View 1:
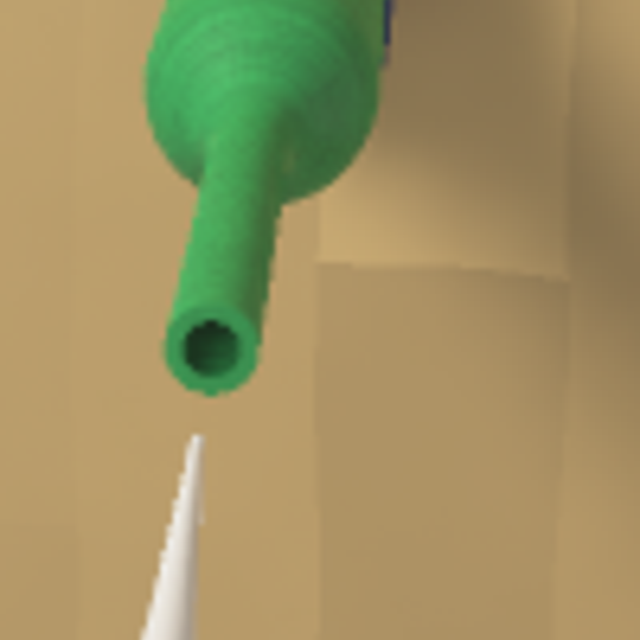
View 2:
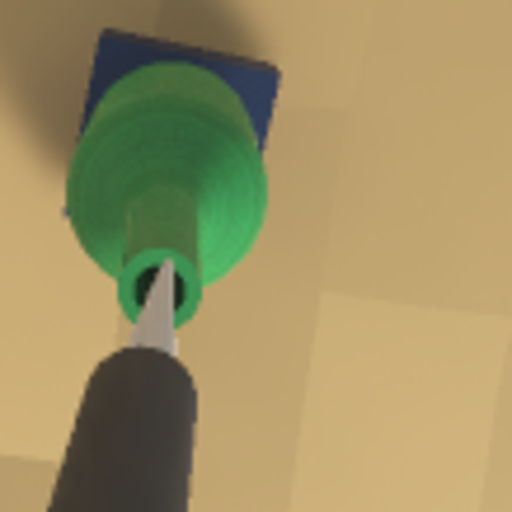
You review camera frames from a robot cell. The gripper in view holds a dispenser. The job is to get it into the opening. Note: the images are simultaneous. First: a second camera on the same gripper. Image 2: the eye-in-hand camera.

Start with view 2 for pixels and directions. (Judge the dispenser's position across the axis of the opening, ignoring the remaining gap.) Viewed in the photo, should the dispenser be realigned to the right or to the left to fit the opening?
Left
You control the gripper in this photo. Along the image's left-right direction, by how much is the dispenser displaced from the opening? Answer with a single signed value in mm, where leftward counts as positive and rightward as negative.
-1.1 mm
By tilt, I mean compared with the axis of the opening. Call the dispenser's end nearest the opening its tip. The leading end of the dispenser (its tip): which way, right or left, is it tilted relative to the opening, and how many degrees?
Right, 2°
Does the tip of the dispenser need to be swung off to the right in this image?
No.
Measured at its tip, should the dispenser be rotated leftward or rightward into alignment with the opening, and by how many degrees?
Leftward, 2°
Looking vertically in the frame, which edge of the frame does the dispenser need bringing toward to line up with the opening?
The bottom edge
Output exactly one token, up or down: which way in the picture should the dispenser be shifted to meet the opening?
down
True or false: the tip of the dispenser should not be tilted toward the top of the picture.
True
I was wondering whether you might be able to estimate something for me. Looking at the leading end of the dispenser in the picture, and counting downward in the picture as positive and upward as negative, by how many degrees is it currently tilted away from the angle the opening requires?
-2°
